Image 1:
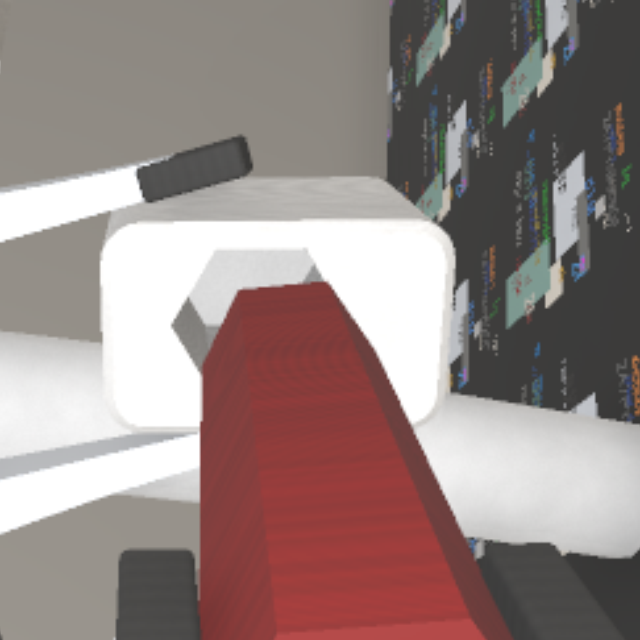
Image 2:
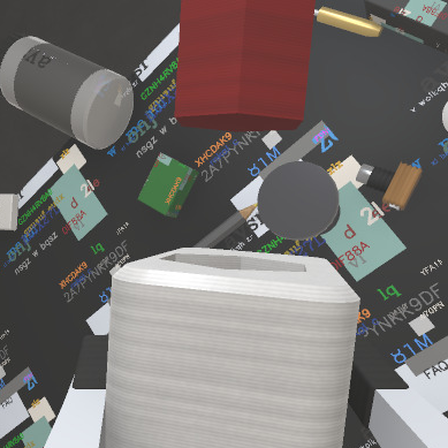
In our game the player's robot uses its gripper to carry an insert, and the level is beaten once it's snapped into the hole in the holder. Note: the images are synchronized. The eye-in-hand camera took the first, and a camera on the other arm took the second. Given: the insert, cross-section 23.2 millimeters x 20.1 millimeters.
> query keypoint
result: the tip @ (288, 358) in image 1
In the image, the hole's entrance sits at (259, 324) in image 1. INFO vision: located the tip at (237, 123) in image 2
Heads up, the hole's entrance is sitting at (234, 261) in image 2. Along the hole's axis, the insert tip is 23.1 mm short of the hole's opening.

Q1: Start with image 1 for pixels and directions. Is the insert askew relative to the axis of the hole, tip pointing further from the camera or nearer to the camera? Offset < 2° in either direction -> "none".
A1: none
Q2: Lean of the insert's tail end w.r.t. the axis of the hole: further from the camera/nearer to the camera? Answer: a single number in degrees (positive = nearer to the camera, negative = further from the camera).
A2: 1
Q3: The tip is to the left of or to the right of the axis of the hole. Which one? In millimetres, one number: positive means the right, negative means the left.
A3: 2.4
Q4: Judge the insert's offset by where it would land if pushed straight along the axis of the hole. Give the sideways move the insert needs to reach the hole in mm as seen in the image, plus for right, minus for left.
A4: -2.4 mm
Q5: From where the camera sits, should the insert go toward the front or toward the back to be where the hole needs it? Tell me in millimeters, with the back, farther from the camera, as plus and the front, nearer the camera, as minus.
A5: +0.9 mm
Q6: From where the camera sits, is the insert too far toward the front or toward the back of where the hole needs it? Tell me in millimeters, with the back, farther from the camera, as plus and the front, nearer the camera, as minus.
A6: -0.9 mm
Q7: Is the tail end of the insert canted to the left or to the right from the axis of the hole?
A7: Left
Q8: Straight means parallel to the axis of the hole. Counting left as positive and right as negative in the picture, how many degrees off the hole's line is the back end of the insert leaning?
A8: 2°
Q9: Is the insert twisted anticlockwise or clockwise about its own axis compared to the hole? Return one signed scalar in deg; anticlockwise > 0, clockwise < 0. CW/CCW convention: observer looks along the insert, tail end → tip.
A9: 5
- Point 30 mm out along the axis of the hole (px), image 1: (277, 386)
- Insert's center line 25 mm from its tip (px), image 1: (302, 423)
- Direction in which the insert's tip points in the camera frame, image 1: [0.03, -0.35, 0.94]
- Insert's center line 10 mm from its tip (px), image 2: (242, 60)
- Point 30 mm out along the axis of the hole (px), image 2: (250, 77)
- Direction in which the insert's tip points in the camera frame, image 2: [-0.05, 0.98, 0.17]
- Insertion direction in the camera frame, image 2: [-0.06, 0.99, 0.14]
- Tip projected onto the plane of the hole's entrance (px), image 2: (226, 260)
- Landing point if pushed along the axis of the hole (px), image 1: (272, 314)
